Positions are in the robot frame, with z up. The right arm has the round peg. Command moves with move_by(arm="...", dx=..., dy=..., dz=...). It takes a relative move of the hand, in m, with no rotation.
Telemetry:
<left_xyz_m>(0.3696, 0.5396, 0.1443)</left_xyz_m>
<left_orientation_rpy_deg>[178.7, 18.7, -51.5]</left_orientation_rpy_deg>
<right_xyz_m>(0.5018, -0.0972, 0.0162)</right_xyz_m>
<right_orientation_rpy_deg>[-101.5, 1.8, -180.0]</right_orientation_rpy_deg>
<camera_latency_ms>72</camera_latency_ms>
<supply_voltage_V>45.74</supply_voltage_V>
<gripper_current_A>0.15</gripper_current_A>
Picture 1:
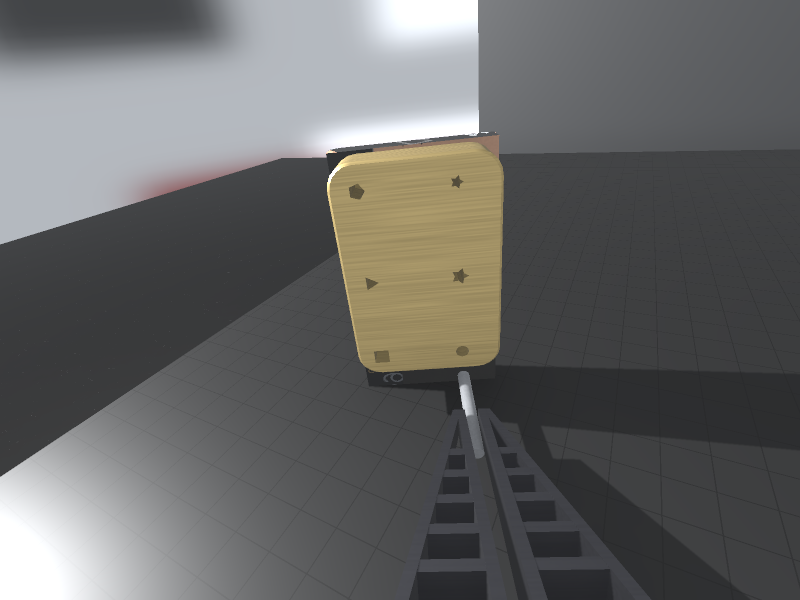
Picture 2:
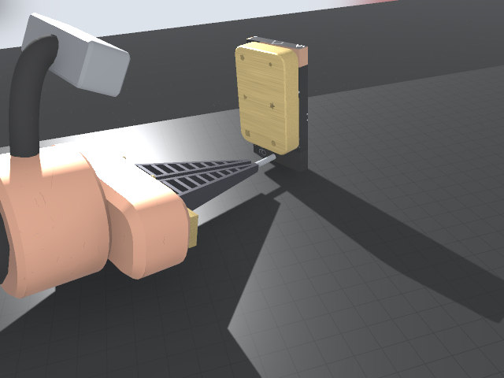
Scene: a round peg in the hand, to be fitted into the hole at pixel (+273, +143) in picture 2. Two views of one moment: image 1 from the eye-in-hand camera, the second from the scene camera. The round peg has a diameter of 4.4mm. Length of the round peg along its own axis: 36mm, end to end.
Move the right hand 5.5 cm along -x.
move_by(arm="right", dx=-0.0550, dy=0.0000, dz=0.0000)
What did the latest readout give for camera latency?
72 ms
